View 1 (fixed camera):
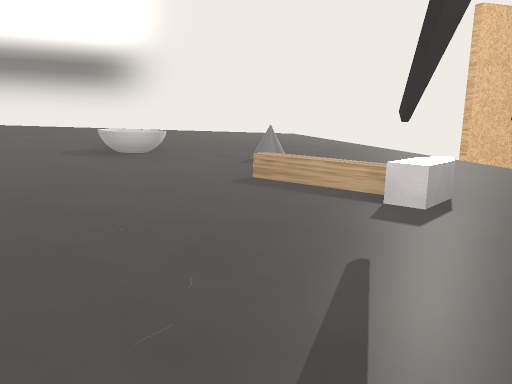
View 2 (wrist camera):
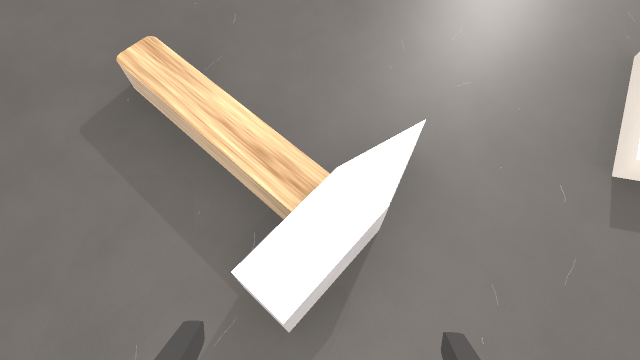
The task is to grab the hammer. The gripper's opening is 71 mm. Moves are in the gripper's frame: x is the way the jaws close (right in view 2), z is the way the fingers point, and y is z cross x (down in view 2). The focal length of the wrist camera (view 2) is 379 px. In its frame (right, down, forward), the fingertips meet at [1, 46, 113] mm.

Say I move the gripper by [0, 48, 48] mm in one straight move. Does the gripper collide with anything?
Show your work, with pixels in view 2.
Path of the gripper's tip: [322, 335] to [321, 350]
Height above the table: 61 mm to -7 mm
After 58 mm, a finger hits the table at [403, 358].
Answer: Yes.
